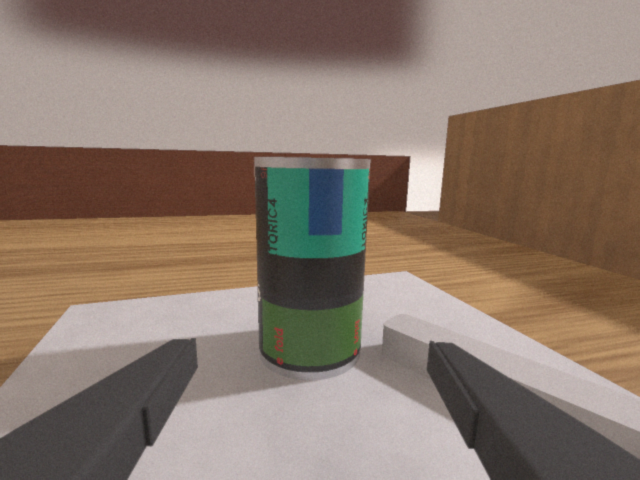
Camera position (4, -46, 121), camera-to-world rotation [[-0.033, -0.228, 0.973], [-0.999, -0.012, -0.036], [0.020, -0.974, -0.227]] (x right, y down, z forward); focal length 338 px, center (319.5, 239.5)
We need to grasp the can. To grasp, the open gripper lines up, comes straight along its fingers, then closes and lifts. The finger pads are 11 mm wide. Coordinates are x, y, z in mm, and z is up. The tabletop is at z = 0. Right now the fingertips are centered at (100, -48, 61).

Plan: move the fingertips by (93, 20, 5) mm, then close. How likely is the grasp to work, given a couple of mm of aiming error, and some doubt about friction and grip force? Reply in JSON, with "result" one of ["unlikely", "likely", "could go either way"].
{"result": "unlikely"}
